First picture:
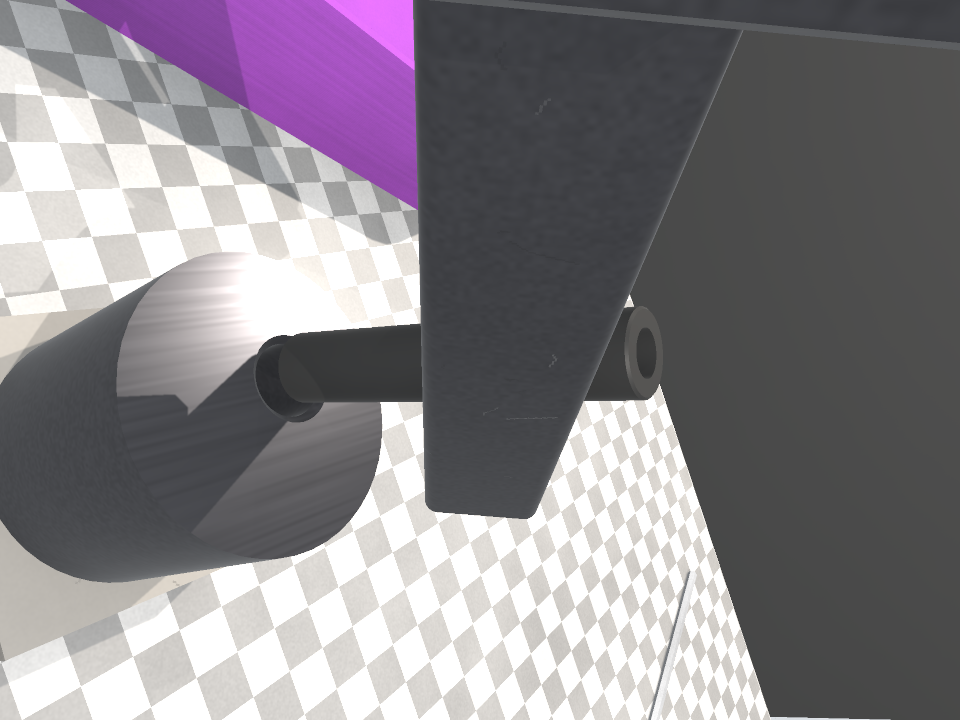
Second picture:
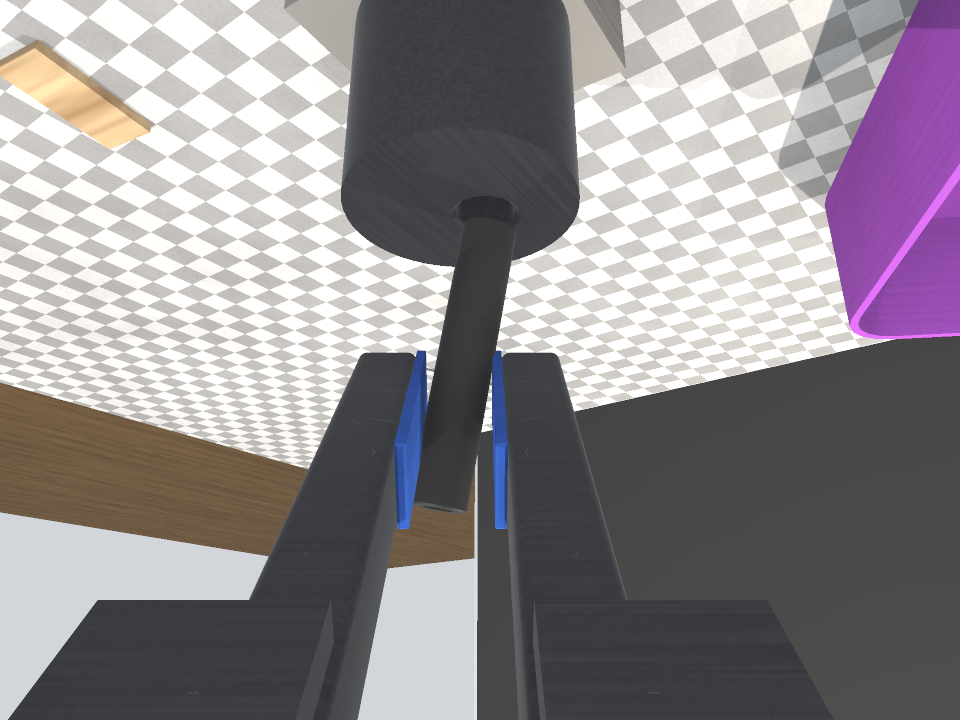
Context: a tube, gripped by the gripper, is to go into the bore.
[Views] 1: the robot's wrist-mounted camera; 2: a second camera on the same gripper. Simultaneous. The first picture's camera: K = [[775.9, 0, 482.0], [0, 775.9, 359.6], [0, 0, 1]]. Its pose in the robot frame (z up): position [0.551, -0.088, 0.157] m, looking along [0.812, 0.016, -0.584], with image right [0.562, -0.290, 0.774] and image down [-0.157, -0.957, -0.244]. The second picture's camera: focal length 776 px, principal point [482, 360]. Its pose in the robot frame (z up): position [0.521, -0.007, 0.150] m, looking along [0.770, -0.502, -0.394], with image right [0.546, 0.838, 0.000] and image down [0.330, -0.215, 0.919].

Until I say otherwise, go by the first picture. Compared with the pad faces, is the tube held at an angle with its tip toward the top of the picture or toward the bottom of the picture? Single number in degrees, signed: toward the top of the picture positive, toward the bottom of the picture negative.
10
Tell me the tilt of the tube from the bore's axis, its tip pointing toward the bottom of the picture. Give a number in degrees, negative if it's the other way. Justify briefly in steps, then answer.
Tip at [305, 367]
50 mm back along its center line: [593, 355]
If it were straight, that would be at [572, 267]
The difference has a component of 89.4 px toward the bottom of the picture
At about 8.28 px/mm, that's 89.4 / 8.28 = 10.8 mm
Its rear end leans asin(10.8 / 50) = 12° that way, so its tip points toward the top of the picture
Answer: -12
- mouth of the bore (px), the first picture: [291, 378]
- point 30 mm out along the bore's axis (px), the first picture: [429, 328]
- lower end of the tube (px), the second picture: [489, 230]
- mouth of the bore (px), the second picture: [485, 216]
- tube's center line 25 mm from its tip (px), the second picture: [467, 346]
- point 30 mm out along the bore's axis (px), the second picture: [485, 349]
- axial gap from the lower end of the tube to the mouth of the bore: 3.6 mm
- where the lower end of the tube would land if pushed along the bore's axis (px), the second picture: [489, 215]
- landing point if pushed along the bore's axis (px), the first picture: [291, 372]
